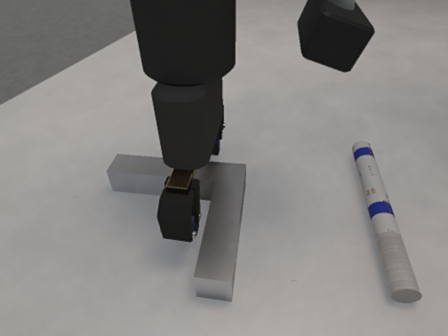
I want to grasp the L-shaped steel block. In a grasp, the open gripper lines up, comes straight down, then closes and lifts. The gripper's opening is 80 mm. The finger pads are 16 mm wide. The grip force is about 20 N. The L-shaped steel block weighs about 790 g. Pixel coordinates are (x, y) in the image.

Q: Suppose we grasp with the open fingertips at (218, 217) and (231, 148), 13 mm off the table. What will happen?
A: A finger hits the L-shaped steel block on the way in.
